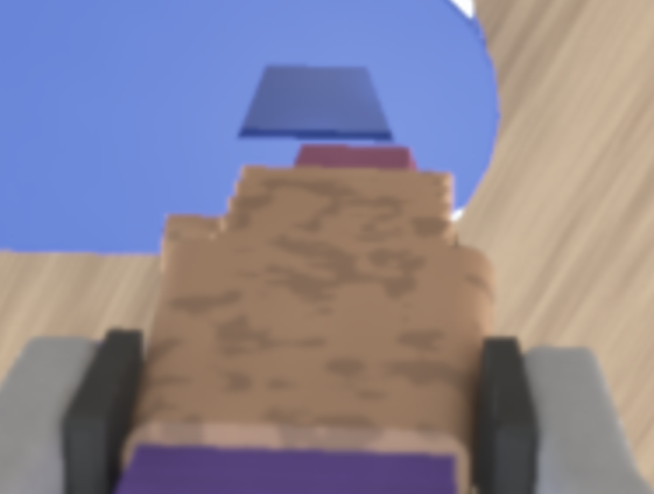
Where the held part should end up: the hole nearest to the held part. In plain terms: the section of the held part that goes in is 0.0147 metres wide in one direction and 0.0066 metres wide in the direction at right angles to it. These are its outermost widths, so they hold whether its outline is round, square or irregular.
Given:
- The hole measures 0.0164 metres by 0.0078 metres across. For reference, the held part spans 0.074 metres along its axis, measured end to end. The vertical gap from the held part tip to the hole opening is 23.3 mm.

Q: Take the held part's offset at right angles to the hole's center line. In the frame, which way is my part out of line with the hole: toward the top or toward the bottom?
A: bottom

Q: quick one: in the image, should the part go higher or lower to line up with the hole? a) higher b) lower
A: a

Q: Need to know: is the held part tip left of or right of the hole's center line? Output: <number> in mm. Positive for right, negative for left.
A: 4.5

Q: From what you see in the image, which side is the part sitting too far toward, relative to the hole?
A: The right
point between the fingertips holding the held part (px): (312, 429)
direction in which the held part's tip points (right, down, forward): [0.02, -0.32, 0.95]
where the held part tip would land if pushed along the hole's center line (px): (359, 113)
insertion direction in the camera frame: [-0.01, -0.32, 0.95]

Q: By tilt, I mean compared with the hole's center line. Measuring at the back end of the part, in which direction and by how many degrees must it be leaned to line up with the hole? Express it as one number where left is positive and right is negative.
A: -2°

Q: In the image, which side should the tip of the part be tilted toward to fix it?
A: Left
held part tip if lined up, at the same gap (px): (305, 166)
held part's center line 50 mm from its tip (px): (311, 420)
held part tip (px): (355, 178)

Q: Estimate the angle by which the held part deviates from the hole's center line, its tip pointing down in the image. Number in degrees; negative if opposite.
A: 0
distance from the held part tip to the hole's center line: 4.6 mm
